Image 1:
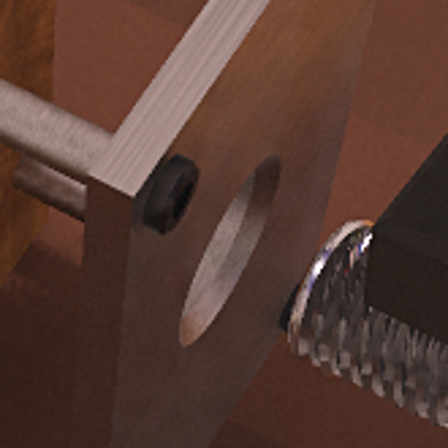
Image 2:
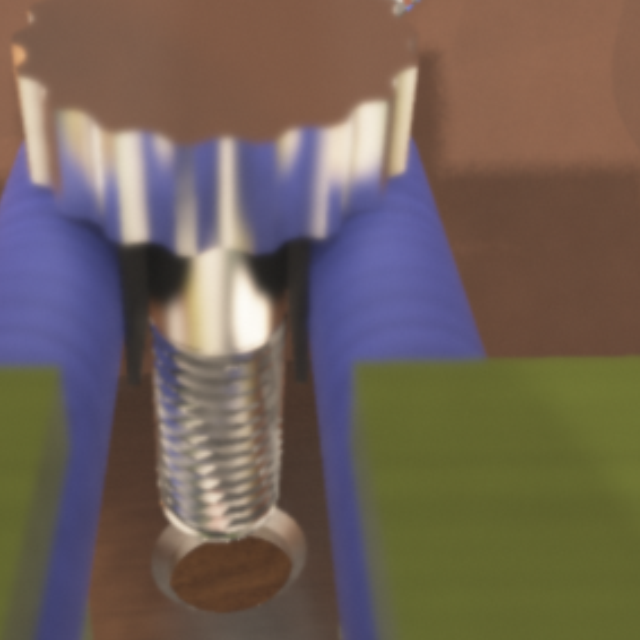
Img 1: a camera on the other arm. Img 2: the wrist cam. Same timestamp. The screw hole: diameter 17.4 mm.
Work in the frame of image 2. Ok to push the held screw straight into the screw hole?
Not yet. Swing the held screw's tail end 5° to the left and 14° further from the camera, pivoting on its tip. Move the held screw 1.7 mm further from the camera. Then push it straight in.
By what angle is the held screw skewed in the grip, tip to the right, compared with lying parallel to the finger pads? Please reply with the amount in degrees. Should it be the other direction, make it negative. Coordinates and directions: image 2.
-1
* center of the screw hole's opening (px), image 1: (230, 251)
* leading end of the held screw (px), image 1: (329, 289)
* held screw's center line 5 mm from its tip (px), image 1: (371, 308)
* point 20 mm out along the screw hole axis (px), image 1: (401, 336)
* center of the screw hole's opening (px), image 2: (228, 552)
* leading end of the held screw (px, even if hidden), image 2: (218, 493)
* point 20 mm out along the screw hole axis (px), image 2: (211, 431)
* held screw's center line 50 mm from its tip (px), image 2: (216, 186)
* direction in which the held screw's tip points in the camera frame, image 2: [0.00, 0.82, 0.57]
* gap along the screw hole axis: 11.4 mm
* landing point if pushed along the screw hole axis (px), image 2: (228, 561)
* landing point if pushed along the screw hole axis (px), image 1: (232, 241)
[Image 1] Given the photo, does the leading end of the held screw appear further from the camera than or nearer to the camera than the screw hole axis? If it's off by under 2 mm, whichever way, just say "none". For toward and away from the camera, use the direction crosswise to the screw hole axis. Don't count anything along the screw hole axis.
none
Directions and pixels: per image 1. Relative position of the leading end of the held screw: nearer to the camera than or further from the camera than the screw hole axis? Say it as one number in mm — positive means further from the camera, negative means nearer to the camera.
-1.4
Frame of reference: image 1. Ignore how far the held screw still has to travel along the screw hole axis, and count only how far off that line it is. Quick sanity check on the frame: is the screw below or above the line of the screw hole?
Above
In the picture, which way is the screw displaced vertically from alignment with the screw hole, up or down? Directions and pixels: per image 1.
Up
